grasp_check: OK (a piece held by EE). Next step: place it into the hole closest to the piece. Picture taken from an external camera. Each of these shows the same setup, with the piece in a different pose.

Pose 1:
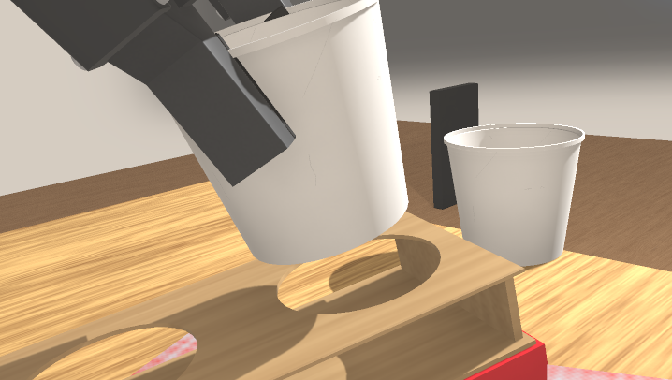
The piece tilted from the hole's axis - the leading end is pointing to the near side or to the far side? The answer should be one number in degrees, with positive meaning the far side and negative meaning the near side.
+2

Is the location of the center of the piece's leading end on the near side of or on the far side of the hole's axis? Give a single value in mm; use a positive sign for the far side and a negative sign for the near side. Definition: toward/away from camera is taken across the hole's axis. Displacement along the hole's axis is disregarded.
-2

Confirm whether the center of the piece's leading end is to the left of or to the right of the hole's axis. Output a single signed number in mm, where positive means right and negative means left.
-5

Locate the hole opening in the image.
(357, 270)

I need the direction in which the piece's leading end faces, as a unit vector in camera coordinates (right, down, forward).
[0.29, 0.88, 0.38]

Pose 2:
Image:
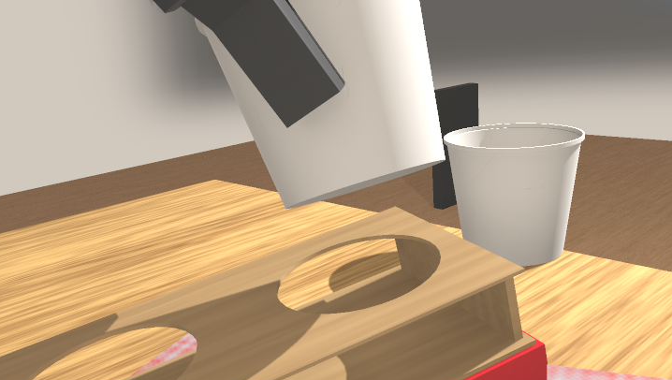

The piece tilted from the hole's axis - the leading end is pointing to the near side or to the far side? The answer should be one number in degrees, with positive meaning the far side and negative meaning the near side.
-20

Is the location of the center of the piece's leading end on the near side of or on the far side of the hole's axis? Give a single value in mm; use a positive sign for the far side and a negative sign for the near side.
-2

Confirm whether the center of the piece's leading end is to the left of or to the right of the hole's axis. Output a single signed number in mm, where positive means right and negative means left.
+9

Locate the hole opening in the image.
(357, 270)

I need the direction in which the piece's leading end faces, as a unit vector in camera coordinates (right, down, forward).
[0.29, 0.96, 0.01]

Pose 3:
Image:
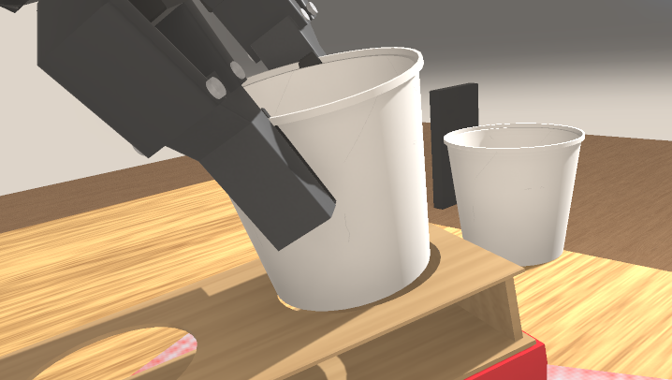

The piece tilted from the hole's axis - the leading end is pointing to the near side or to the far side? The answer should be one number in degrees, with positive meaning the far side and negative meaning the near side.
+3

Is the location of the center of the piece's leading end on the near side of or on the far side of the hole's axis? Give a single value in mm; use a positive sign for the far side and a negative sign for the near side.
0

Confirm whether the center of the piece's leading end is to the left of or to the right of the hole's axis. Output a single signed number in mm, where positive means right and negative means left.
-1

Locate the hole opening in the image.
(357, 270)

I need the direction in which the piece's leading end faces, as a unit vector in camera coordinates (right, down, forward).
[0.23, 0.89, 0.40]

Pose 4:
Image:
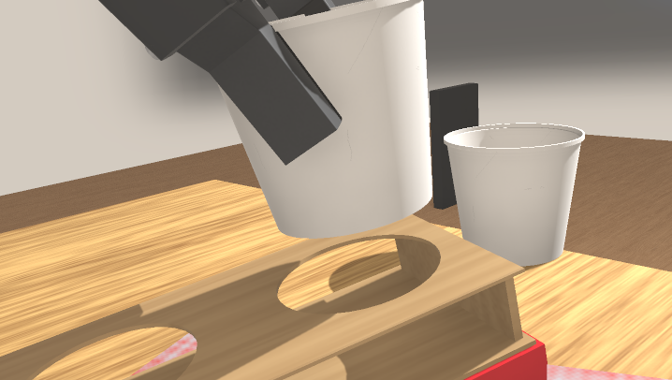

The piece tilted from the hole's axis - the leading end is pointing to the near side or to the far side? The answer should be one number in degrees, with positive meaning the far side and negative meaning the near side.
-3

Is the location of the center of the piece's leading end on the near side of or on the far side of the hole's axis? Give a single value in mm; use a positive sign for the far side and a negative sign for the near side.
+7

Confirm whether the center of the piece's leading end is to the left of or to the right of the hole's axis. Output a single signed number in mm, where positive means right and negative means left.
+4

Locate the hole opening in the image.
(357, 270)

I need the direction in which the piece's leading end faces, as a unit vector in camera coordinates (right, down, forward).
[0.21, 0.93, 0.31]

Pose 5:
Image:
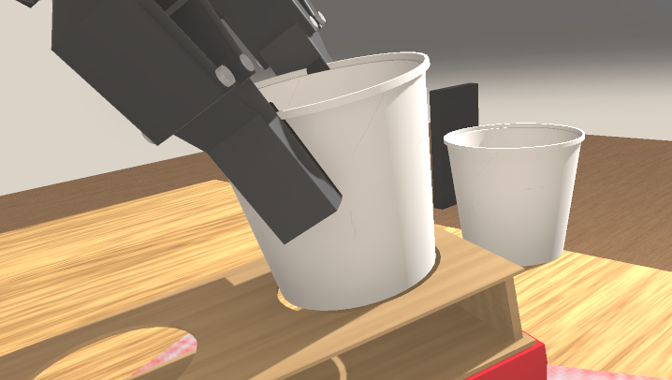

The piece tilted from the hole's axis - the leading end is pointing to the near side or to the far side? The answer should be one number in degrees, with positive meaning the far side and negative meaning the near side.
0

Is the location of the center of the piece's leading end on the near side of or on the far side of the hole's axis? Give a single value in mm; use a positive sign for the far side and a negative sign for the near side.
0

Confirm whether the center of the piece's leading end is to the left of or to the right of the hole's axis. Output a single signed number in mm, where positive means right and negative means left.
0

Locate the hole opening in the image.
(357, 270)

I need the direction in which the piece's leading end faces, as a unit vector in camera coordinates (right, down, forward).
[0.22, 0.91, 0.35]

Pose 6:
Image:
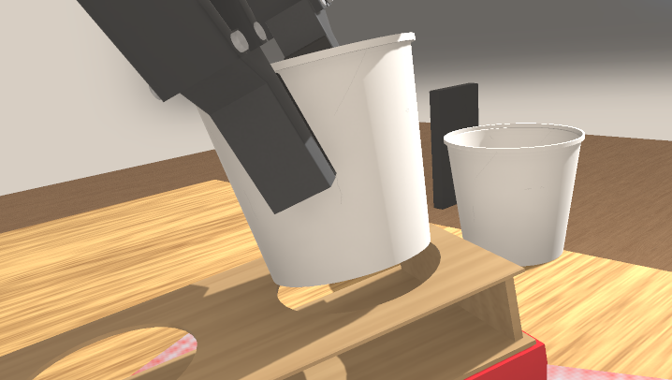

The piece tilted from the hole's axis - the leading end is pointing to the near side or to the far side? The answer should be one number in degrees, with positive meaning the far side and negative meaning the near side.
-10

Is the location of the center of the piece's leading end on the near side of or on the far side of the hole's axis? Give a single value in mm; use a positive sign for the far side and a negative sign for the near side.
-3

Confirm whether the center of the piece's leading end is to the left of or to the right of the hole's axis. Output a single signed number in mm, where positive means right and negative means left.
-1

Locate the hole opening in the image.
(357, 270)

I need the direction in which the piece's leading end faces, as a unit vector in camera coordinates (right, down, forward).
[0.25, 0.95, 0.19]

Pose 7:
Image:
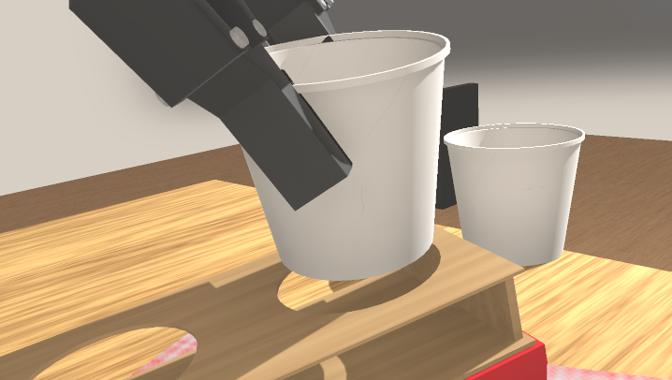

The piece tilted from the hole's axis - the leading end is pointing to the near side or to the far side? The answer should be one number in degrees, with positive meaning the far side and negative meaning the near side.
+4

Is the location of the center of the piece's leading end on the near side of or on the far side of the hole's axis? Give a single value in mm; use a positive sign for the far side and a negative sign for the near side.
+8

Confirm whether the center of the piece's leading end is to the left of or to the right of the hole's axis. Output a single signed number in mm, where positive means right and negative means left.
+2

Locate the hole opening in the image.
(357, 270)

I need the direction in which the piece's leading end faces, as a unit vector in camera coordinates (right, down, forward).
[0.12, 0.90, 0.42]

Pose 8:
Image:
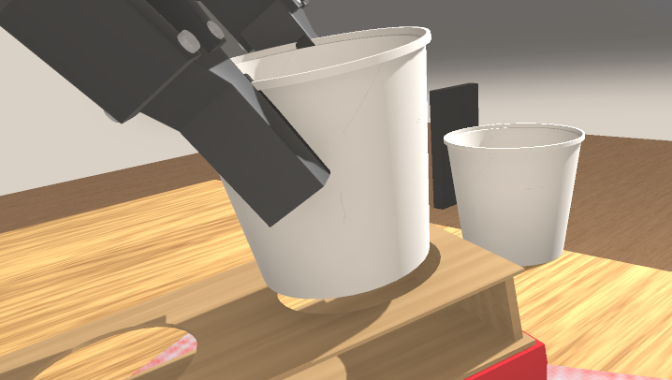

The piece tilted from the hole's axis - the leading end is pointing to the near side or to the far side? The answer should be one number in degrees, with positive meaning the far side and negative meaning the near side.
+1

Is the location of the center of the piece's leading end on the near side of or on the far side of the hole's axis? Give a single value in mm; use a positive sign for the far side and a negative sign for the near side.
-11

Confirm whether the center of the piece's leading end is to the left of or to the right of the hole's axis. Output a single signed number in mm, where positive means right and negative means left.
-3

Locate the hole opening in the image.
(357, 270)

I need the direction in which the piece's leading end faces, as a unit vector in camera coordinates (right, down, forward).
[0.18, 0.91, 0.36]
